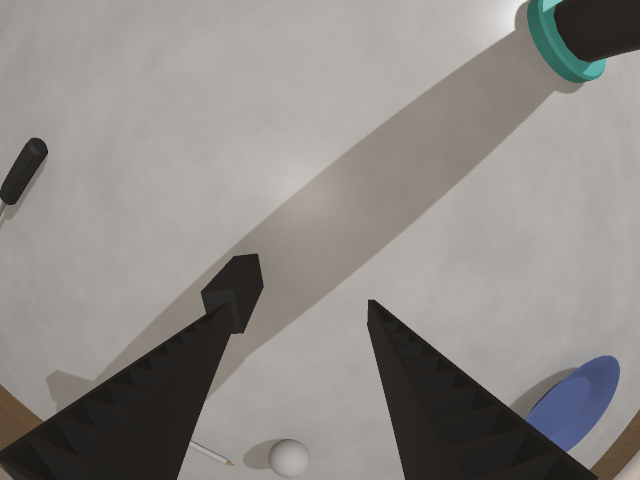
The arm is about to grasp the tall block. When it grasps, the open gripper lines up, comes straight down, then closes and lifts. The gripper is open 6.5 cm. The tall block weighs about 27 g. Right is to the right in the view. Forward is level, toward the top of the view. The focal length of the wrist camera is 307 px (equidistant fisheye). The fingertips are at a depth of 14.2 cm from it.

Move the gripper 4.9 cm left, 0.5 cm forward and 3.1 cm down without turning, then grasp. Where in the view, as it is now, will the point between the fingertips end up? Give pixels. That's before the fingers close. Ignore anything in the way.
[217, 280]

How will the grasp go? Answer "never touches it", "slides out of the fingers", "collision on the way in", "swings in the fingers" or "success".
success

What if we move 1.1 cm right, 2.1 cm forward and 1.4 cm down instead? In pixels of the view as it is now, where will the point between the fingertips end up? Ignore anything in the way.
[321, 263]

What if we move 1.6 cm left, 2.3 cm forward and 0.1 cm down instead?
[262, 266]

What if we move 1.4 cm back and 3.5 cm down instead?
[302, 308]

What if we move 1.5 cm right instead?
[331, 314]

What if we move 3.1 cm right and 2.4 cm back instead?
[361, 355]

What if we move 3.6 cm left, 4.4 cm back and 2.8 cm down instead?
[245, 355]

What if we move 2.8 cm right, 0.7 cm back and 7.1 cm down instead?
[344, 277]

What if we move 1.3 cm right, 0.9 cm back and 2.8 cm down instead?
[324, 306]
